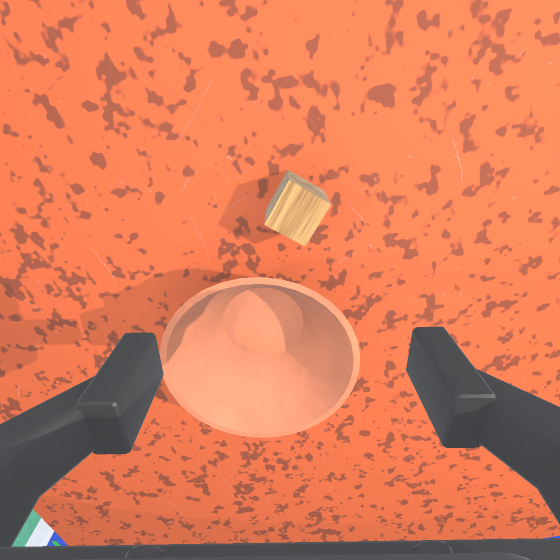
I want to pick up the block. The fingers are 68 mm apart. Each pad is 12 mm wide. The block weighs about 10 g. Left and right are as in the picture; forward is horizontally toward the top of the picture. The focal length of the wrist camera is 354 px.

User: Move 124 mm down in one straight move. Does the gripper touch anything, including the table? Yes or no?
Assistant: Yes

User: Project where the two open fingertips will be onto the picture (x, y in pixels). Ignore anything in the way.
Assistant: (223, 223) and (339, 221)

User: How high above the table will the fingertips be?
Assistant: -6 mm
